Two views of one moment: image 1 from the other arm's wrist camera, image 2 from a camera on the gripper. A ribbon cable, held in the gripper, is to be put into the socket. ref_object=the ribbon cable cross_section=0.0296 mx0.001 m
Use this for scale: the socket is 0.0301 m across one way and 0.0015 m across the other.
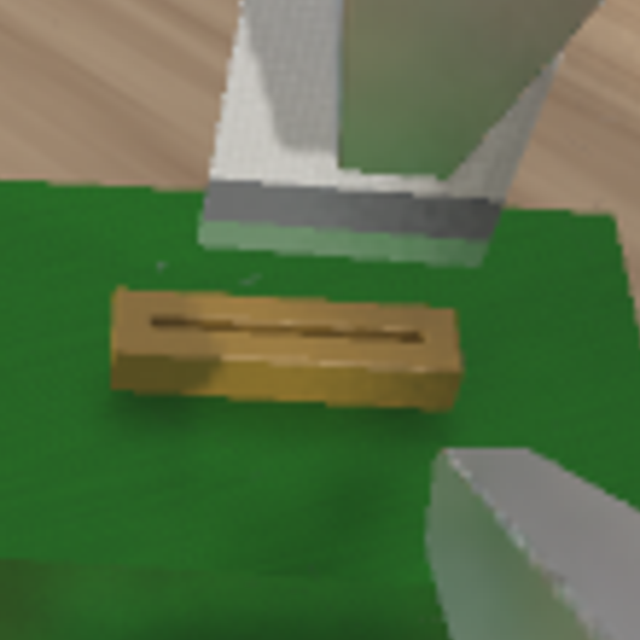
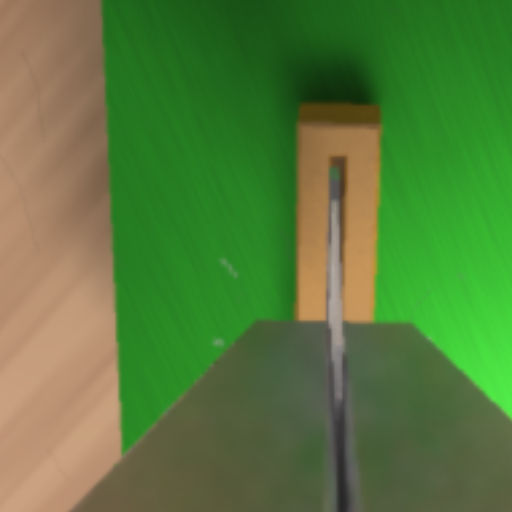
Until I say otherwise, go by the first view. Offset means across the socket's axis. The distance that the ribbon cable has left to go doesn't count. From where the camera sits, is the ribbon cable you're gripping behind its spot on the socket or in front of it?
Behind
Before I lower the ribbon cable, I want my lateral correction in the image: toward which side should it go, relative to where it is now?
The left.
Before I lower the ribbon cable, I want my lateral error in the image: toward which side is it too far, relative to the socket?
The right.
